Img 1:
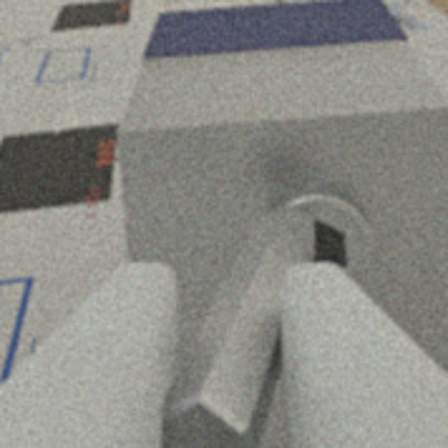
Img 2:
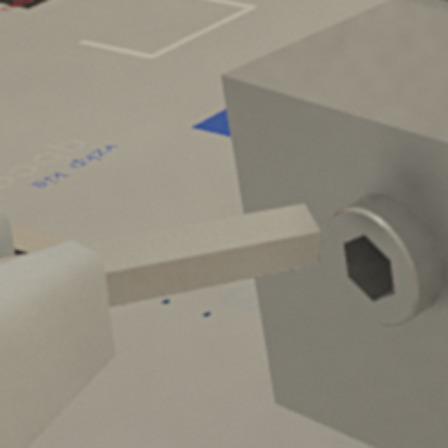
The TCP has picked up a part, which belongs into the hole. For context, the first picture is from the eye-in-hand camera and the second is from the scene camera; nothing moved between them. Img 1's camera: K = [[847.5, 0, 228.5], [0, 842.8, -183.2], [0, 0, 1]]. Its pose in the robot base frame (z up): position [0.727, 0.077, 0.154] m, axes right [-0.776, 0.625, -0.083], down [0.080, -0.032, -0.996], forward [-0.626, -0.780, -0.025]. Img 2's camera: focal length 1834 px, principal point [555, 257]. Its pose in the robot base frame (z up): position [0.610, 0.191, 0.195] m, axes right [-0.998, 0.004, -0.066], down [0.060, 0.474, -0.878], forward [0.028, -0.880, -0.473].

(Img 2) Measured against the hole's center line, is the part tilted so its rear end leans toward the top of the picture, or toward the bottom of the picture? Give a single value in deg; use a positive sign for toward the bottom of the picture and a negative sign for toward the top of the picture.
-15
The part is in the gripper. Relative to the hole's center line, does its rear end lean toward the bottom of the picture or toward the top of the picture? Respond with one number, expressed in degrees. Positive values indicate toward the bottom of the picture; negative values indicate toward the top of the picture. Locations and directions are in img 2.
-15
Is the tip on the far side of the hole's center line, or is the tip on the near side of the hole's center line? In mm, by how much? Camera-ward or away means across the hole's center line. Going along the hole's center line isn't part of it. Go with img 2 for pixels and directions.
far side, 0.3 mm
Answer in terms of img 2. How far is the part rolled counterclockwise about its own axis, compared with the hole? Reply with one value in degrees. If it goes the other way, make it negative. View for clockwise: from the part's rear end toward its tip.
-5
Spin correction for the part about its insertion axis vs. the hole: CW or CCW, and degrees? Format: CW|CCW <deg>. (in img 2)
CCW 5
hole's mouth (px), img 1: [318, 250]
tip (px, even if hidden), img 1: [287, 233]
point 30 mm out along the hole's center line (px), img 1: [340, 387]
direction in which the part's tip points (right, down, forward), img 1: [0.19, 0.16, 0.97]
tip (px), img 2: [305, 235]
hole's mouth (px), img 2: [368, 268]
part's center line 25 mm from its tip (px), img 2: [128, 269]
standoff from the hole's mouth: 5.9 mm
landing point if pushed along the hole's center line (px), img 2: [338, 217]
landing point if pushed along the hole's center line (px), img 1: [285, 213]
